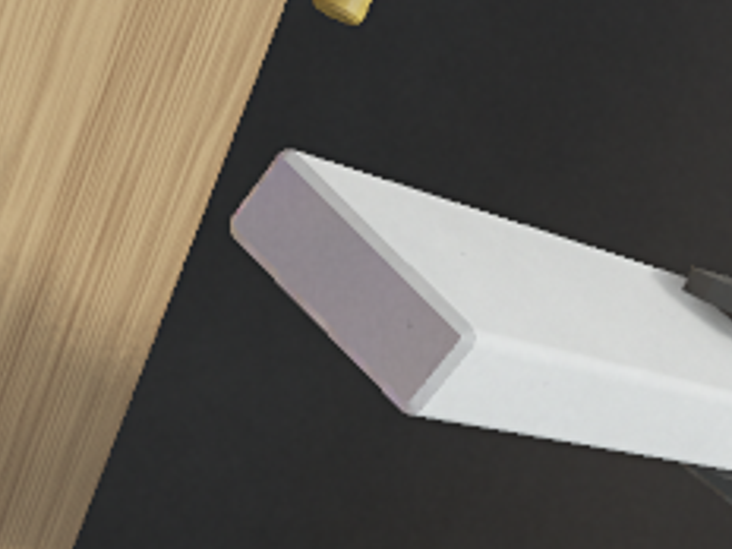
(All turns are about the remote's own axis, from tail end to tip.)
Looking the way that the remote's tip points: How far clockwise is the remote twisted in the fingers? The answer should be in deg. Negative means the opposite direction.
-17
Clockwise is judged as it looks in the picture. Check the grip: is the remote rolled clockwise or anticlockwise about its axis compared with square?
Clockwise
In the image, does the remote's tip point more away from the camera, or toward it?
Toward
